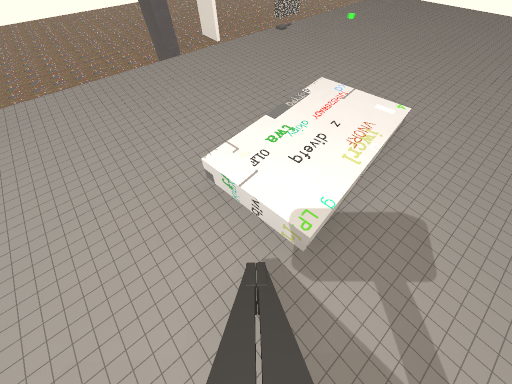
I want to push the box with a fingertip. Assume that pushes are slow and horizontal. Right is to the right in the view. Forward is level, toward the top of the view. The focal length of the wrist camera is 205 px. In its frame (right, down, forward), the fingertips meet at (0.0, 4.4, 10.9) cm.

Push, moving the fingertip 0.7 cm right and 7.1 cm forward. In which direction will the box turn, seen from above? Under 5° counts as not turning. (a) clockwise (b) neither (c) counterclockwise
a

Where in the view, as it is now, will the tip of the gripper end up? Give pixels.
(266, 175)

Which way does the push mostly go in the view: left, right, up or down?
up

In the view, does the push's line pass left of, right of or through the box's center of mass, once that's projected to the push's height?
Left of it

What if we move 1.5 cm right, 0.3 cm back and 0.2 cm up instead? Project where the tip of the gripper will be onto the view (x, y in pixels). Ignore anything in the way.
(285, 280)

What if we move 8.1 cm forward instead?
(256, 165)

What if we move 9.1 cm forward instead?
(256, 155)
